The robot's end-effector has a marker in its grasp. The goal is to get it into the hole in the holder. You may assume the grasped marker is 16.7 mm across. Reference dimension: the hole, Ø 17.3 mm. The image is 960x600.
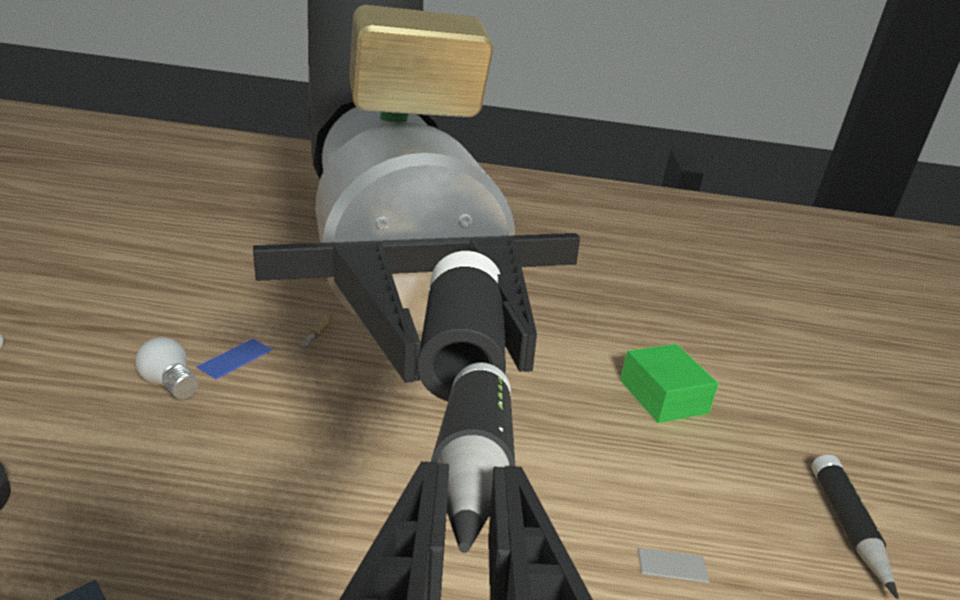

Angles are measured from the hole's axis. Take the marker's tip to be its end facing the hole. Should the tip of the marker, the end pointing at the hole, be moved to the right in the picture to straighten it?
No

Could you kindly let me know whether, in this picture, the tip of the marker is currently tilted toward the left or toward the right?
The tip is tilted toward the right.

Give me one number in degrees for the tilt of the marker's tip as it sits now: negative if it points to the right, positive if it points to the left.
-1.9°

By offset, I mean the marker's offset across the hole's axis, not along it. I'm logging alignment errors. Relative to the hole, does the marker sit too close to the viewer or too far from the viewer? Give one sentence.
It sits too close to the viewer.

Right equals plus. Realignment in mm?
-6 mm

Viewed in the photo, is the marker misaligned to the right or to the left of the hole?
Right

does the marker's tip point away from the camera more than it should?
yes
